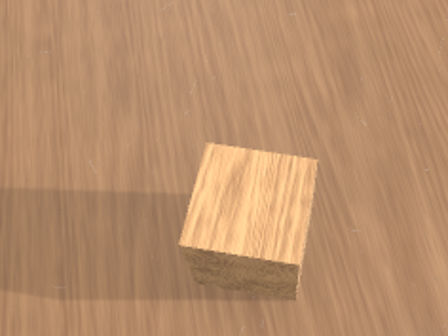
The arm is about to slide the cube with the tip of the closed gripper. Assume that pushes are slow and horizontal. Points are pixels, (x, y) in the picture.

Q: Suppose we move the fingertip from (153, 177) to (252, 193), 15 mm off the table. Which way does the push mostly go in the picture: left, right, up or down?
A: right

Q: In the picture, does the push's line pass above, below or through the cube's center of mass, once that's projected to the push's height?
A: Above it

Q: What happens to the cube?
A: It slides, and turns clockwise by about 50° (seen from above).
